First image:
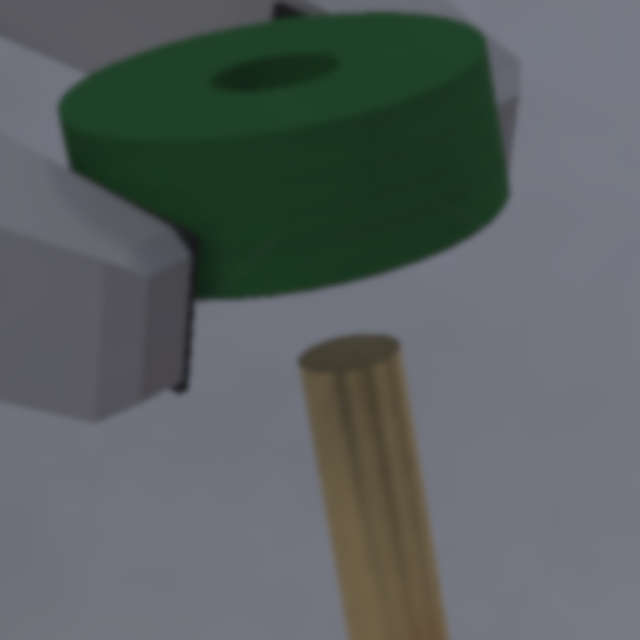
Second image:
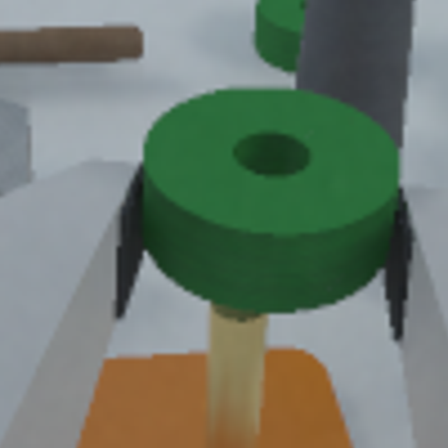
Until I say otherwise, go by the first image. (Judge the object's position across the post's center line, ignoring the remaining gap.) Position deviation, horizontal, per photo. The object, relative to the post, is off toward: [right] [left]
Left

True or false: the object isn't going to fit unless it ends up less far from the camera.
False

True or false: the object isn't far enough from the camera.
True
